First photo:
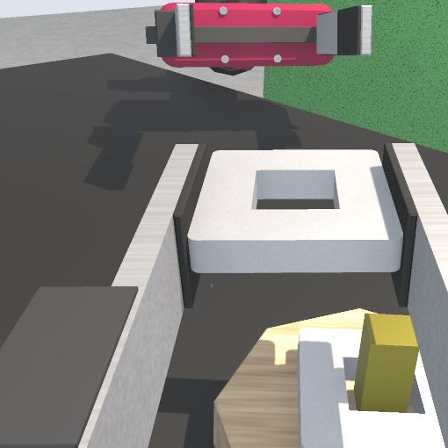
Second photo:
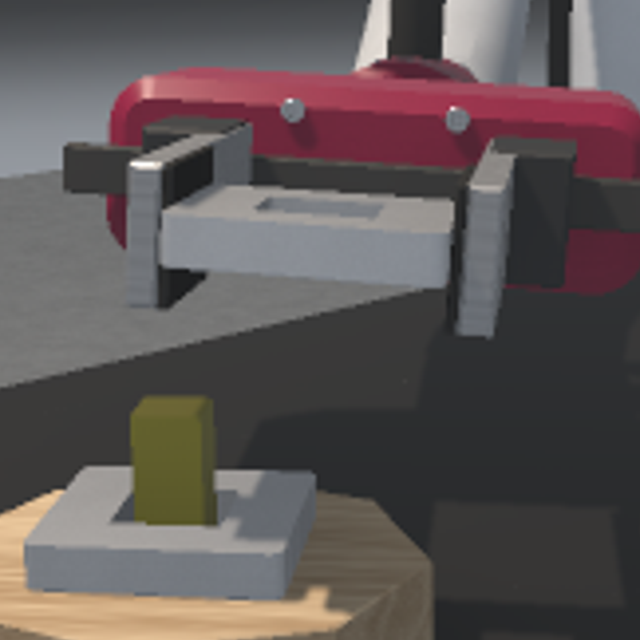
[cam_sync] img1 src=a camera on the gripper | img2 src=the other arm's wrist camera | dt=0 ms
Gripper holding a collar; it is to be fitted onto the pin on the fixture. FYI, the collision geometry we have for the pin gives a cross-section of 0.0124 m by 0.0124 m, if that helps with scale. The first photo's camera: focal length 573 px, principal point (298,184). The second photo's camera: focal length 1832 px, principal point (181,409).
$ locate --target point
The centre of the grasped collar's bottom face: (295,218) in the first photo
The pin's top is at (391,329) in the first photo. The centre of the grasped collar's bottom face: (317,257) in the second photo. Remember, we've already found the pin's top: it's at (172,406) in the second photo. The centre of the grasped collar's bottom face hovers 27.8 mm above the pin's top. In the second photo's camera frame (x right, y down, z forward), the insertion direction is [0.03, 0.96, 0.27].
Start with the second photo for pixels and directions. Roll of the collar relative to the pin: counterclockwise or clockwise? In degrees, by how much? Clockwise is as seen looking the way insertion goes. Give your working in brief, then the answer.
Across its lower end, its midline runs from (185,247) to (453,268)
Matched to the pin, that would run from (185,247) to (453,268)
So it's rolled about 0°
Answer: 0°
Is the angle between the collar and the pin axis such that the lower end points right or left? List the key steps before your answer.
Lower end at (317,257)
10 mm back along its center line: (321,197)
If it were straight, that would be at (316,197)
The difference has a component of 4.8 px right
At about 6.1 px/mm, that's 4.8 / 6.1 = 0.8 mm
Its top leans asin(0.8 / 10) = 5° that way, so its lower end points left
Answer: left
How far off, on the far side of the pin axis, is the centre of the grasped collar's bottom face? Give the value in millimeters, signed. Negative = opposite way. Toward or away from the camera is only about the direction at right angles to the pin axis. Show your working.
The second photo: lower end at (317,257), pin at (172,406)
The first photo: lower end at (295,218), pin at (391,329)
Let g be the gap along the axis, d the offset away from the second photo's camera, and s the offset to the right in the second photo
s ≈ 25.3 mm
In the second photo it looks 23.8 mm out along the axis: 0.96 g + 0.27 d - 0.01 s = 23.8
In the first photo it looks 21.1 mm out along the axis: 0.79 g - 0.55 d - 0.26 s = 21.1
Solving: g = 27.9 mm, d = -10.2 mm
Answer: -10.2
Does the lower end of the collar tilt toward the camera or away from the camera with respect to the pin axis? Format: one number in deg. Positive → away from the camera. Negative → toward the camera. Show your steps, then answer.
If it were straight, the collar would be seen about 79° from end-on
It's seen about 81° from end-on
Its top leans 81 - 79 = 2° away from the camera, so its lower end points toward the camera
Answer: -2
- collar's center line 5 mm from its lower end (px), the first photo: (295,200)
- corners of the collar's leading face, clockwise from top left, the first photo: (215,177), (375,177), (401,273), (189,274)
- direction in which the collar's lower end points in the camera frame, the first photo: [0.00, 0.89, 0.46]
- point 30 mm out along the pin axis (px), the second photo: (166,238)
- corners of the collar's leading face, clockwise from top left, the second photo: (156,267), (209,230), (460,249), (444,290)
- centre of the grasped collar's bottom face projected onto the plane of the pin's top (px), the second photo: (319,418)
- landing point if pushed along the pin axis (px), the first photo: (288,310)
